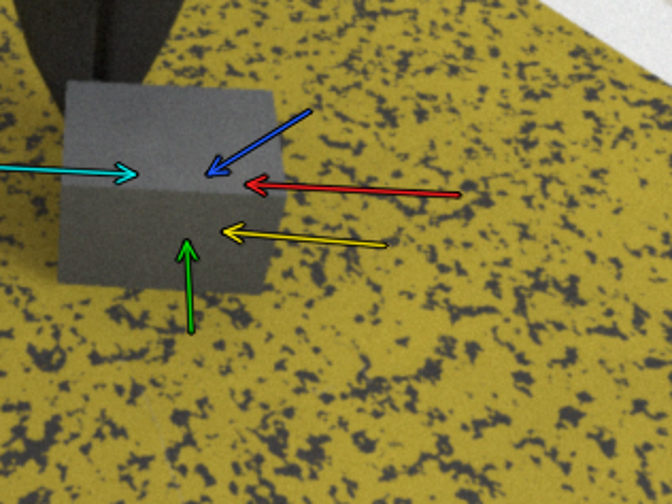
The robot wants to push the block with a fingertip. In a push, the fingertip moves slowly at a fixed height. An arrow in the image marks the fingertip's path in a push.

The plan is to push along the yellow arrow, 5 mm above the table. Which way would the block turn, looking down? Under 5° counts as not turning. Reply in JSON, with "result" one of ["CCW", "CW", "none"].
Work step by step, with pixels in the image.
The push goes from [384, 245] to [224, 231].
In the image, it goes mostly left.
The center of mass is at [163, 187]. Projected to the push's height, it's at [158, 226].
The push's line passes through the center of mass.
Pushing left, through the center of mass, slides it with almost no turn.
Answer: {"result": "none"}
